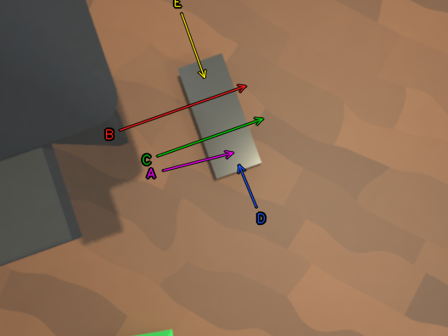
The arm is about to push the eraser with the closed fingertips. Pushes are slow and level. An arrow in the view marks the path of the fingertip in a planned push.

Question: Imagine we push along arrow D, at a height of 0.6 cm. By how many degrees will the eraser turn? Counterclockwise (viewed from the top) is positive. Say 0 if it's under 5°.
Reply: 0
